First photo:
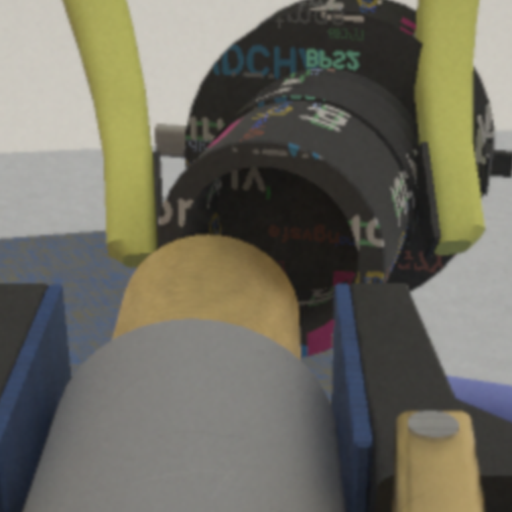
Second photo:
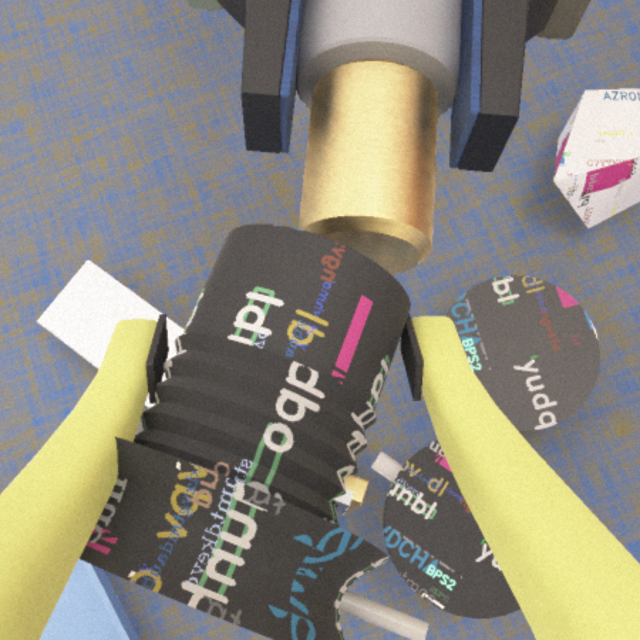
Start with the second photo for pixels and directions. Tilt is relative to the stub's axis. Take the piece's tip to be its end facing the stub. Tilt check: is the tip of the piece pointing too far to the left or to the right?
right

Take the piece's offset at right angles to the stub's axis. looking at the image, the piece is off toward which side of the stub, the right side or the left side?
the left side

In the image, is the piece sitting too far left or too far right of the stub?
Left

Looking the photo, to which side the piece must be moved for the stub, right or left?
Right

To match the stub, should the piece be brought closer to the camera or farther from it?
Farther

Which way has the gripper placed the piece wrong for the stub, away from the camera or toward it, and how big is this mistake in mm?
Toward the camera, 6.0 mm.

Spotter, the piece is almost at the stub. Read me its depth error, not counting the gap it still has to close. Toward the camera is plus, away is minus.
+6.0 mm
